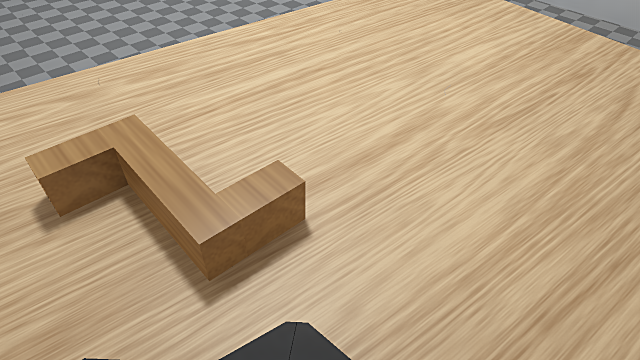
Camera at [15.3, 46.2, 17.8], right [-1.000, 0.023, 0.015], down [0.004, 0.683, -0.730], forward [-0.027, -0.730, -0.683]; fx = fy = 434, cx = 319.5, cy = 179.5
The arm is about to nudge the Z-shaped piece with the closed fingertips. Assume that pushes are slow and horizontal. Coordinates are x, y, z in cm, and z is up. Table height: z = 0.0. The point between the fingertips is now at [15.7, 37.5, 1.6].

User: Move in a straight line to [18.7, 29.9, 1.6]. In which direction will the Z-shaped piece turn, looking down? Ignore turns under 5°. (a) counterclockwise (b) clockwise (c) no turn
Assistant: a

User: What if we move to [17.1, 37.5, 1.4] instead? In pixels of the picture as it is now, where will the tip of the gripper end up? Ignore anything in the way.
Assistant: [264, 328]

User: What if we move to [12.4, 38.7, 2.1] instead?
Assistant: [383, 348]
